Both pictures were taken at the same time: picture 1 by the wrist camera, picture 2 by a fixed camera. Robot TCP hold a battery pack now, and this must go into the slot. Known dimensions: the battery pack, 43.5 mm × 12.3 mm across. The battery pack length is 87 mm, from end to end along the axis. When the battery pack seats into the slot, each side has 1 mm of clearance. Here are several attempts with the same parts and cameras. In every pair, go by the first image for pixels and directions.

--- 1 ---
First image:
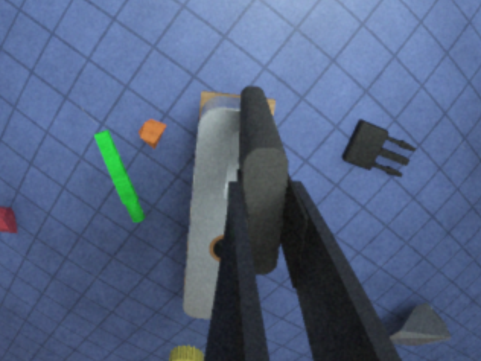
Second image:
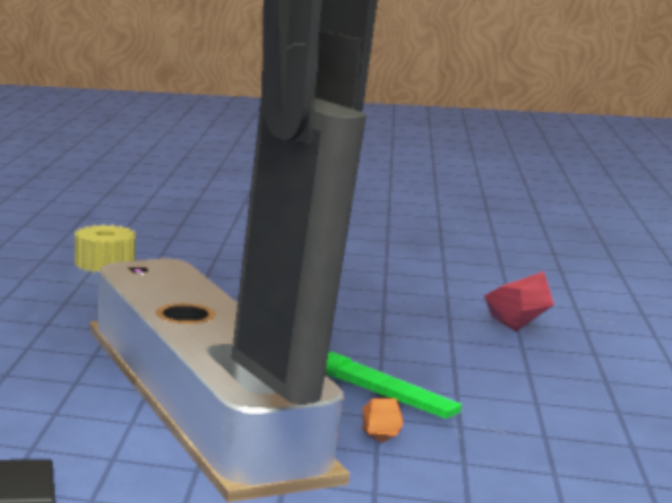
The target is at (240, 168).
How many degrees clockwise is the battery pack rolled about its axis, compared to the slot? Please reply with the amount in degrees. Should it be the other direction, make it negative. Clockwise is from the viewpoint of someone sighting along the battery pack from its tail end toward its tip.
-5.8

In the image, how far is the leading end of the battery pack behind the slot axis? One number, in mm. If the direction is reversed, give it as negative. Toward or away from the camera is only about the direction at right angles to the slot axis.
-25.8

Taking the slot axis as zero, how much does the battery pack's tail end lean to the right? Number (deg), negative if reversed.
-2.1

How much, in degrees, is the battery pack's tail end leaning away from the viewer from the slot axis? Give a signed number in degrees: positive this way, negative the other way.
-0.7

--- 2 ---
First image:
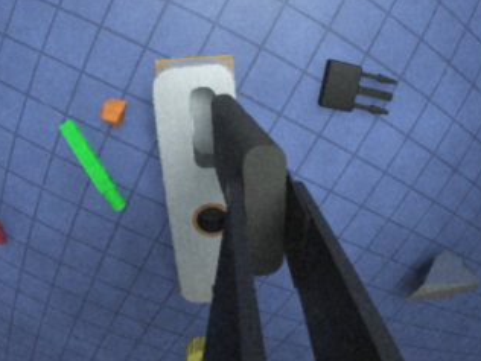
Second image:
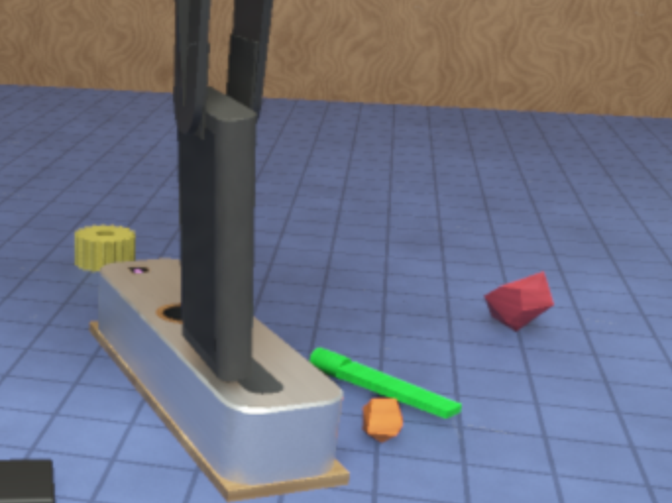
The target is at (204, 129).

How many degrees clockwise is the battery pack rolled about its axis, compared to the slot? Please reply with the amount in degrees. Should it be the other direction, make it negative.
0.8

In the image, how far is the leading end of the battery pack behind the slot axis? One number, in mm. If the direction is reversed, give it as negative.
2.3

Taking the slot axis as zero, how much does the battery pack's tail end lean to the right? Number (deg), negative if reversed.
5.4

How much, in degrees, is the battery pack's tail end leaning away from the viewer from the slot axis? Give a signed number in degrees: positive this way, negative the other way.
-3.0

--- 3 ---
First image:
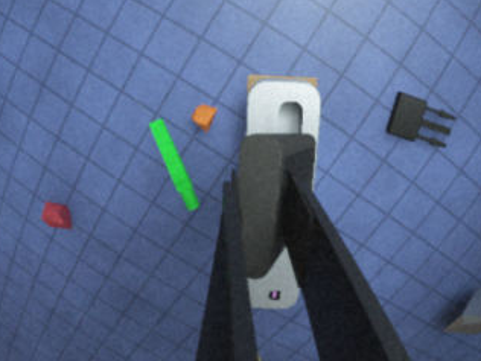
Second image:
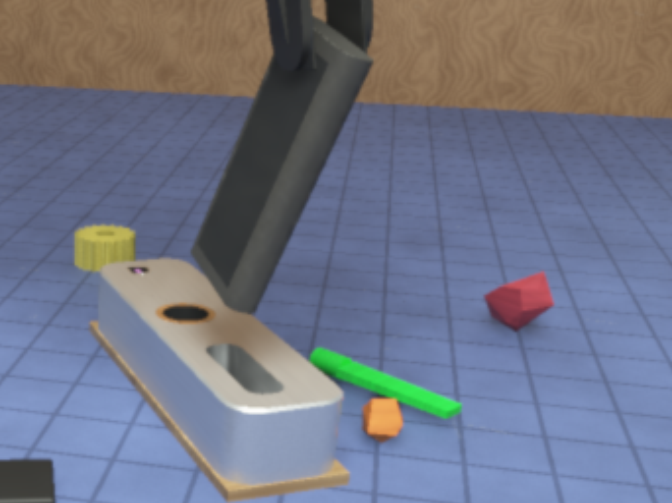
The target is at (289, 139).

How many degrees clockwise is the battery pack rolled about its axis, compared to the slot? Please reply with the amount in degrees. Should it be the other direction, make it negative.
0.0

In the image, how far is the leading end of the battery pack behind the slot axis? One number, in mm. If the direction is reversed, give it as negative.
12.9

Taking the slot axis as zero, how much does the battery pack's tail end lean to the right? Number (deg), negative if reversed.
-10.5

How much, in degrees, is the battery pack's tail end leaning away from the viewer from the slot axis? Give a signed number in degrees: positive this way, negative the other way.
-16.3
